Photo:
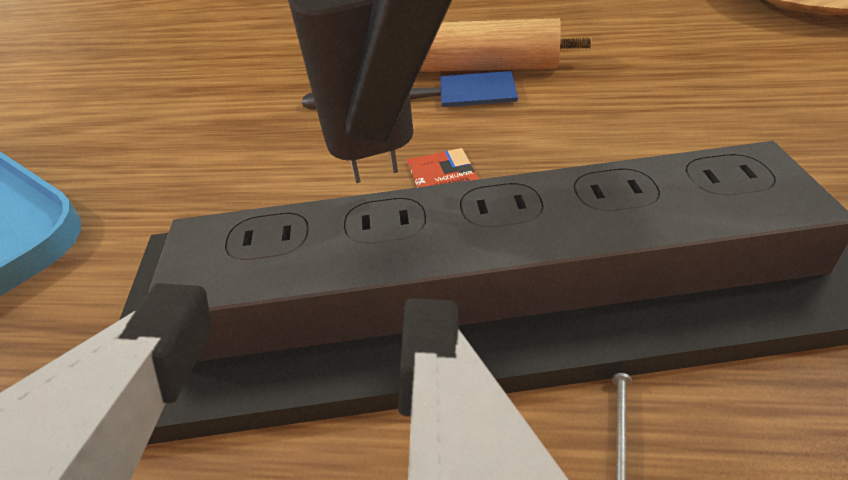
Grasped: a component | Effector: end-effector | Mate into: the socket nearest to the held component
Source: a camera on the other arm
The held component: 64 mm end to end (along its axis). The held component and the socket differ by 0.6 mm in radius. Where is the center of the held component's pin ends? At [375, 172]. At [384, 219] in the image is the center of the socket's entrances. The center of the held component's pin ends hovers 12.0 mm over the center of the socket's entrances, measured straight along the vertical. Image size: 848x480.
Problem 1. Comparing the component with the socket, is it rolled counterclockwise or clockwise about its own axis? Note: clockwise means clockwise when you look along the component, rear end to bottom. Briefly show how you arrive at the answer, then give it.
Across its bottom, its midline runs from [354, 177] to [395, 166]
Matched to the socket, that would run from [353, 175] to [396, 169]
So it's rolled about 11° counterclockwise
So: counterclockwise
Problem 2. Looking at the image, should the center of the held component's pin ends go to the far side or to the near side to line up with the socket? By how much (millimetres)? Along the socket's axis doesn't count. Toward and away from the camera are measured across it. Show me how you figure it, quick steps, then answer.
Bottom at [375, 172], socket at [384, 219]
Gap along the axis ≈ 12.0 mm
Pushed straight in, it lands at [379, 200]
Its miss has a component of 19.5 px to the far side
Scale that way ≈ 1.85 px/mm
Offset = 19.5 / 1.85 = 10.5 mm
So: near side, 10.5 mm
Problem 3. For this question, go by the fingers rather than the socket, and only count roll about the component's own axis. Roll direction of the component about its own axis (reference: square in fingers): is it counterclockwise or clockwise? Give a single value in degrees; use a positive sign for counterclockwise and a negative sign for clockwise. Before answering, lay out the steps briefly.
Across its bottom, its midline runs from [354, 177] to [395, 166]
Square in the fingers, that would run from [353, 175] to [396, 169]
So it's rolled about 11° counterclockwise
So: +11
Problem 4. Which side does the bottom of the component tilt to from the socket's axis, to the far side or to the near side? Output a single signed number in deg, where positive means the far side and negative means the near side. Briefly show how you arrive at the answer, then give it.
If it were straight, the component would be seen about 55° from end-on
It's seen about 47° from end-on
Its rear end leans 55 - 47 = 8° to the near side, so its bottom points to the far side
So: +8
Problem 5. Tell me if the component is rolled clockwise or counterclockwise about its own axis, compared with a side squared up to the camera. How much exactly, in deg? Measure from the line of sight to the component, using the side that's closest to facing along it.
counterclockwise, 7 degrees
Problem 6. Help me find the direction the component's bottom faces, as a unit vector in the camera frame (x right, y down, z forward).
[0.06, 0.63, 0.77]
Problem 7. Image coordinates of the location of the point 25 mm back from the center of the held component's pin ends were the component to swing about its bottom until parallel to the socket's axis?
[363, 104]
